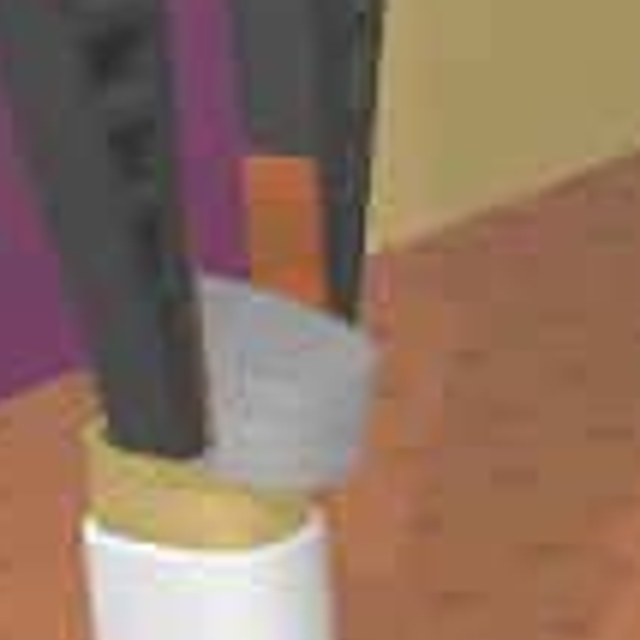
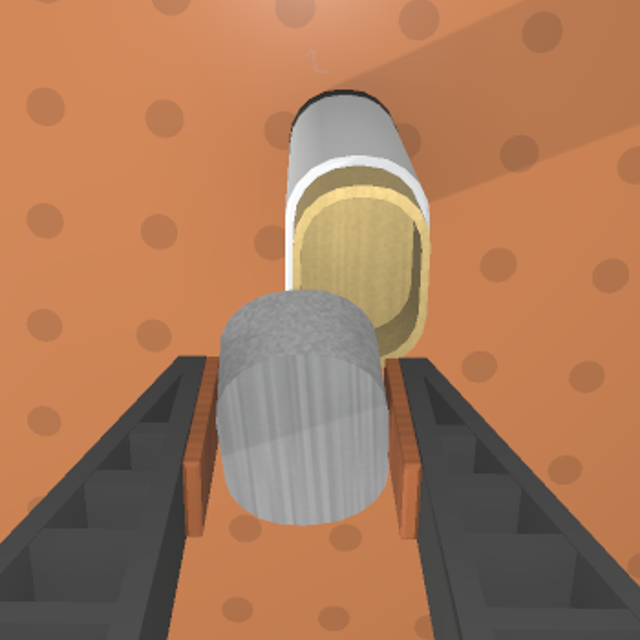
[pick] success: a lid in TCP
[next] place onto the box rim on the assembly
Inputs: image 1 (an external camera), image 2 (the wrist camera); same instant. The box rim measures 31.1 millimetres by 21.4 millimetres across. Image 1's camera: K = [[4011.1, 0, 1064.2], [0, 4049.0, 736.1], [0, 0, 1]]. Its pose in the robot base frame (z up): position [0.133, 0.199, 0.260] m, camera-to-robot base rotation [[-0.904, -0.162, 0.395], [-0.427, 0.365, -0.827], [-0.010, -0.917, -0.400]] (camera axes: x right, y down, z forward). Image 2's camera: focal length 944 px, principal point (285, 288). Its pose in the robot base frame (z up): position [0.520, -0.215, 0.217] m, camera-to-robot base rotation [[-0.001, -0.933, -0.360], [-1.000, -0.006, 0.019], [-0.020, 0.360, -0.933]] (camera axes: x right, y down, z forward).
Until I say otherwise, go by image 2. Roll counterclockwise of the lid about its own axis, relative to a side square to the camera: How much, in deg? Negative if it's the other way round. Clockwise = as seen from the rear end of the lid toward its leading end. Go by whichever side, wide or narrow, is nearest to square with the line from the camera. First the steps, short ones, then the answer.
Across its leading end, its midline runs from (224, 381) to (377, 370)
Square to the camera, that would run from (223, 379) to (377, 372)
So it's rolled about 1° counterclockwise
Answer: 1
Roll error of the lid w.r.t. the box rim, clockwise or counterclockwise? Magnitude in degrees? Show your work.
Across its leading end, its midline runs from (224, 381) to (377, 370)
Matched to the box rim, that would run from (223, 377) to (377, 374)
So it's rolled about 4° counterclockwise
Answer: Counterclockwise, 4°
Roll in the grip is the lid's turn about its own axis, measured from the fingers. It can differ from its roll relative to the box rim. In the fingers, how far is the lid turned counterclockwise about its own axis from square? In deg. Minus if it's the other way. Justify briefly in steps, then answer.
Across its leading end, its midline runs from (224, 381) to (377, 370)
Square in the fingers, that would run from (223, 377) to (377, 374)
So it's rolled about 4° counterclockwise
Answer: 4
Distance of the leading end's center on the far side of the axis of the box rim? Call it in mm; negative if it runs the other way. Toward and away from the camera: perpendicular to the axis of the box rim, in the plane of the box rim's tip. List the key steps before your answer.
Image 2: leading end at (300, 376), box rim at (360, 281)
Image 1: leading end at (235, 434), box rim at (193, 433)
Let g be the gap along the axis, d the offset away from image 2's camera, and s the offset to the right in image 2
s ≈ -10.4 mm
In image 2 it looks 13.4 mm out along the axis: 0.36 g + 0.93 d + 0.09 s = 13.4
In image 1 it looks -0.6 mm out along the axis: 0.95 g - 0.18 d + 0.27 s = -0.6
Solving: g = 4.9 mm, d = 13.5 mm
Answer: 13.5
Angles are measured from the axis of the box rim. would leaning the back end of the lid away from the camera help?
no
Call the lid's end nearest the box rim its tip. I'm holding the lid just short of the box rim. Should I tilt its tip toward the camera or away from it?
Away from the camera.
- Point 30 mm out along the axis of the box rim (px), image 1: (172, 221)
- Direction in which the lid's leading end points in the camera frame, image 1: [-0.23, 0.86, 0.45]
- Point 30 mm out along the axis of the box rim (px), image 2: (373, 363)
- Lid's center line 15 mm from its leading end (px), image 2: (304, 443)
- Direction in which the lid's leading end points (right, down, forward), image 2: [-0.02, -0.58, 0.82]
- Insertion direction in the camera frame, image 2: [0.02, -0.36, 0.93]
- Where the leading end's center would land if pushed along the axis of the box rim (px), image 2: (300, 362)
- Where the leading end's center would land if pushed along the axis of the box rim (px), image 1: (238, 469)
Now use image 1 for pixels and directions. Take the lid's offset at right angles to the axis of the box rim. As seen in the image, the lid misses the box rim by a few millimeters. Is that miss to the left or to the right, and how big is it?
To the right, 5.5 mm
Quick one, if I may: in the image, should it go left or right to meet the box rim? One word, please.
left
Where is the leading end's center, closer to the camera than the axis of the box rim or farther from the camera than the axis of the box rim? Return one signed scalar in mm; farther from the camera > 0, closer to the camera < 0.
-16.2
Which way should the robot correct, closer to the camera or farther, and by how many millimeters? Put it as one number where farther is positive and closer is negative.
+16.2 mm
